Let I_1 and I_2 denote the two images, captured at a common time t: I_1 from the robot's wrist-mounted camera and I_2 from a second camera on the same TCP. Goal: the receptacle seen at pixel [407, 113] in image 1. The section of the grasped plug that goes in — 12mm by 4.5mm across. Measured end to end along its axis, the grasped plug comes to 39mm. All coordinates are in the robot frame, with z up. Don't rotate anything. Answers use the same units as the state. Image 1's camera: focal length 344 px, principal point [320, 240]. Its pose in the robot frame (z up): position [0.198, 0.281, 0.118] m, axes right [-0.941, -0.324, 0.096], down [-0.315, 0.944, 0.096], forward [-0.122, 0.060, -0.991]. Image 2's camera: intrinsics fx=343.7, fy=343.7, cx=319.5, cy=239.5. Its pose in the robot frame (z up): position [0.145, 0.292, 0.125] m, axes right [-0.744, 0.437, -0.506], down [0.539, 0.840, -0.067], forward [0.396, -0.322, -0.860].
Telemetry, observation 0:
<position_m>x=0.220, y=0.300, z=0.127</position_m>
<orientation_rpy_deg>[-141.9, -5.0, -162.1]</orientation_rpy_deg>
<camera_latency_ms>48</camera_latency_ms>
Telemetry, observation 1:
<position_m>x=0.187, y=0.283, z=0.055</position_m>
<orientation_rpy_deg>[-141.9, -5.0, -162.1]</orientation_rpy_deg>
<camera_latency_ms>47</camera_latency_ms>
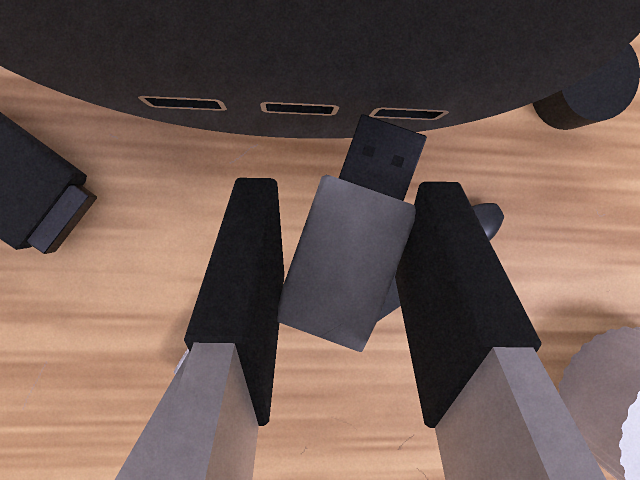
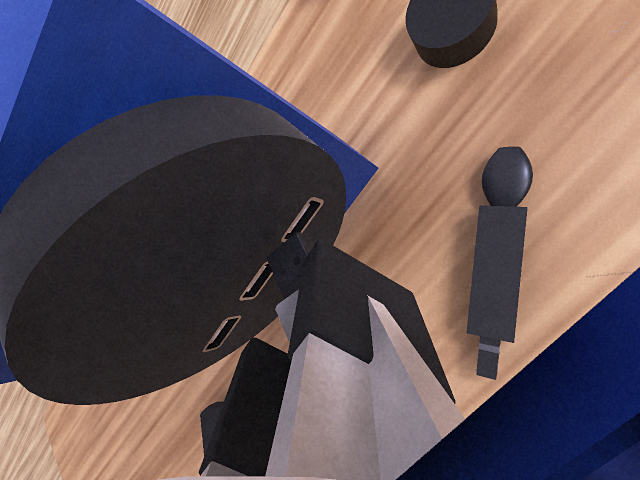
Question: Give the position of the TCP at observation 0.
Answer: x=0.220, y=0.300, z=0.127
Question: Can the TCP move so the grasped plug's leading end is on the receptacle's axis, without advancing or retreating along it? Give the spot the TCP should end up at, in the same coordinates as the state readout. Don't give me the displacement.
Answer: x=0.182, y=0.281, z=0.048
